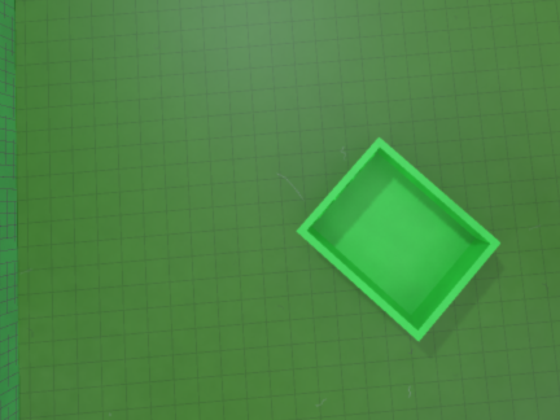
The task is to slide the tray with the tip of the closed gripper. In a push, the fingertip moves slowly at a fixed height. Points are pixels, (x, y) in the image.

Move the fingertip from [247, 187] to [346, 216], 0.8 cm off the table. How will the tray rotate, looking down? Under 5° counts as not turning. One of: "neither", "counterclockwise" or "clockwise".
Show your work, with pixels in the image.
In the image, it goes mostly right.
The center of mass is at [395, 233].
The push's line passes through the center of mass.
Pushing right, through the center of mass, slides it with almost no turn.
Answer: neither
